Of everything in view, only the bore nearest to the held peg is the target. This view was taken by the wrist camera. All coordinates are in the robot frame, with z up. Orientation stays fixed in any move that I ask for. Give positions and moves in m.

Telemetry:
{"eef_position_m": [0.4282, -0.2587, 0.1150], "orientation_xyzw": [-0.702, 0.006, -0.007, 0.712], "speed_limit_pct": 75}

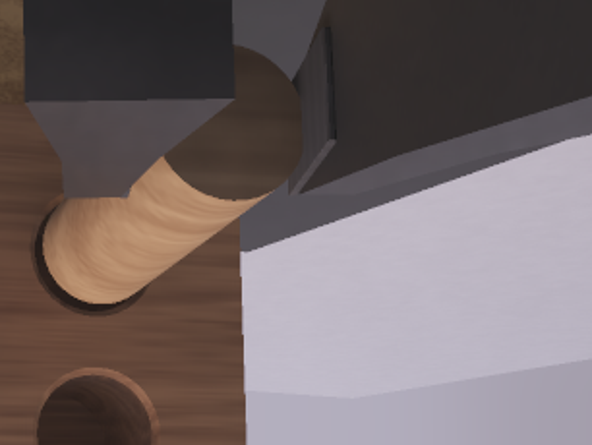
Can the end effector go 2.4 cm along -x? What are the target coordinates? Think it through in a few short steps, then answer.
Now at [0.4282, -0.2587, 0.1150]
Move by [-0.0240, 0.0000, 0.0000]
x: 0.4282 - 0.0240 = 0.4042
y: -0.2587 + 0.0000 = -0.2587
z: 0.1150 + 0.0000 = 0.1150
Final answer: [0.4042, -0.2587, 0.1150]

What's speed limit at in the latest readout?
75%
